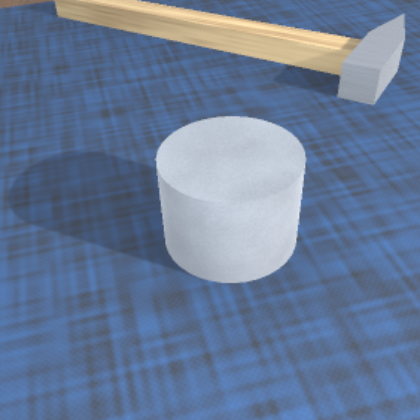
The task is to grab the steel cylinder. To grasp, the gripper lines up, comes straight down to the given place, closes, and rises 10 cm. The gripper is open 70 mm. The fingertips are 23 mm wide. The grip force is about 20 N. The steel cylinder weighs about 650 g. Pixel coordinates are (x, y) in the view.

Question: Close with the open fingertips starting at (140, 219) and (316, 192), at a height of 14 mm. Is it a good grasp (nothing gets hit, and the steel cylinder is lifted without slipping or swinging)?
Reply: Yes
